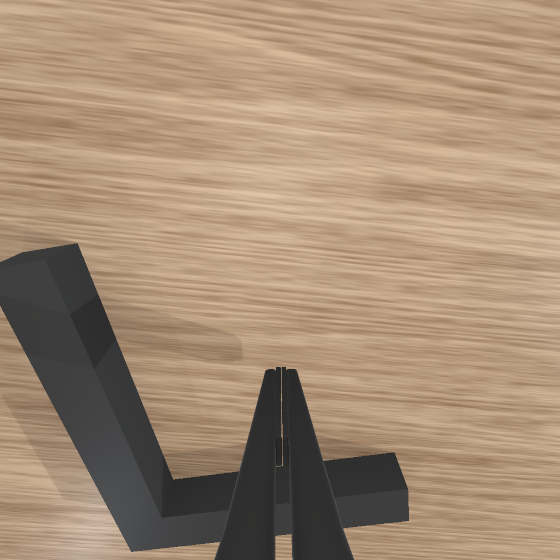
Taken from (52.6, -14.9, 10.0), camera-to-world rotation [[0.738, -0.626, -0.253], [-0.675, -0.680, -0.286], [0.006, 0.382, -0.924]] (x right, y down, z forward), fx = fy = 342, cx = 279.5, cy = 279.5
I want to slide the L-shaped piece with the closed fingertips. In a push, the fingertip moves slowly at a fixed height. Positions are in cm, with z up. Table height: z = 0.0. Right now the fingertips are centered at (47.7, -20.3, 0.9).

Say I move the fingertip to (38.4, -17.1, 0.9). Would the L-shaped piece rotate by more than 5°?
Yes.
